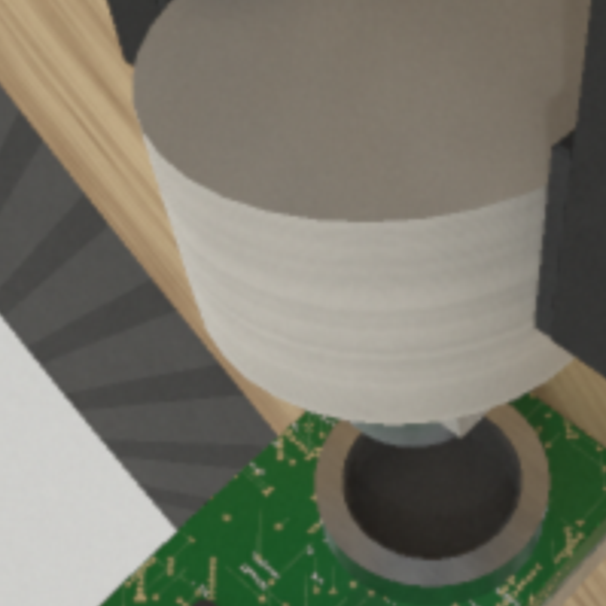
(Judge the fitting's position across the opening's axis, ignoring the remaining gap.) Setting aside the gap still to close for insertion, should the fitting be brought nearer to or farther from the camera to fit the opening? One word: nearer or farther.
nearer
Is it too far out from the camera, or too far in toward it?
Too far out from the camera, 3.1 mm.
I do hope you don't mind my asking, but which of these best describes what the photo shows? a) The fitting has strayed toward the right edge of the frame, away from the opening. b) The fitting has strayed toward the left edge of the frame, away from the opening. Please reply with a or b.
b
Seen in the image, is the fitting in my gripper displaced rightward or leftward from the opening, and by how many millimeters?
Leftward, 2.1 mm
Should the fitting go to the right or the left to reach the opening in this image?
The right
